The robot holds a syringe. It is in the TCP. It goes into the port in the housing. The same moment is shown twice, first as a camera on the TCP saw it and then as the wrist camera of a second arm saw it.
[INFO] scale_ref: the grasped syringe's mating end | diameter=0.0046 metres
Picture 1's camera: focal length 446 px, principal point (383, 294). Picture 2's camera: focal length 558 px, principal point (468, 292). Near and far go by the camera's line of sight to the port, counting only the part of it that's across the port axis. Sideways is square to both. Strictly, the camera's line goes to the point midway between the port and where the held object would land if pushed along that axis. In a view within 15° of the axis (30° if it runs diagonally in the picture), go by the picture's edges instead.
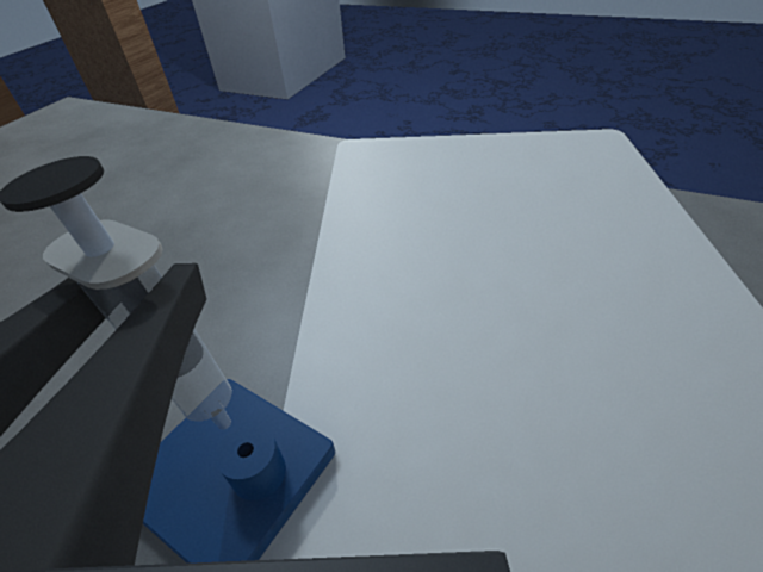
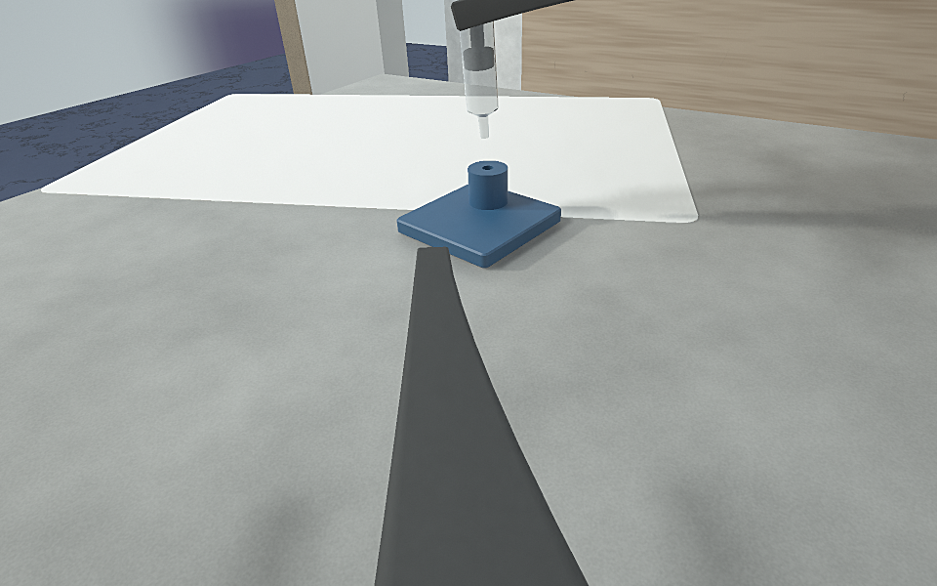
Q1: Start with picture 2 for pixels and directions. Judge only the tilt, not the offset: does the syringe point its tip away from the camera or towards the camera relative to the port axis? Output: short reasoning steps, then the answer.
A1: If it were straight, the syringe would be seen about 72° from end-on
It's seen about 67° from end-on
Its upper end leans 72 - 67 = 5° towards the camera, so its tip points away from the camera
=> Away
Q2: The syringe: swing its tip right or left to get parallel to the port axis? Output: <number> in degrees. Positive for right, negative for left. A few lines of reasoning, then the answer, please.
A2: Tip at (484, 136)
30 mm back along its center line: (479, 65)
If it were straight, that would be at (482, 63)
The difference has a component of 3.6 px left
At about 2.48 px/mm, that's 3.6 / 2.48 = 1.5 mm
Its upper end leans asin(1.5 / 30) = 3° that way, so its tip points right
=> -3
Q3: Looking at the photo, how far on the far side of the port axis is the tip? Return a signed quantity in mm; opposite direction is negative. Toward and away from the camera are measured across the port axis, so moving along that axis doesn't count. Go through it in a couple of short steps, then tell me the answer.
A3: Picture 2: tip at (484, 136), port at (487, 167)
Picture 1: tip at (224, 424), port at (245, 450)
Let g be the gap along the axis, d the offset away from picture 2's camera, and s the offset to the right in picture 2
s ≈ -1.0 mm
In picture 2 it looks 13.1 mm out along the axis: 0.93 g + 0.36 d = 13.1
In picture 1 it looks -1.3 mm across the axis (right is positive): 0.87 d - 0.49 s = -1.3
Solving: g = 14.9 mm, d = -2.1 mm
=> -2.1
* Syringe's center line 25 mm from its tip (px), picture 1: (187, 371)
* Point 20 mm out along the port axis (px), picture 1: (226, 416)
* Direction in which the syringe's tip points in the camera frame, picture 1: [0.14, 0.73, 0.67]
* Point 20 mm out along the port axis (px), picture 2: (486, 123)
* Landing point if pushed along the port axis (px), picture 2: (485, 169)
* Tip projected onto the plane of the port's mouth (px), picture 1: (239, 447)
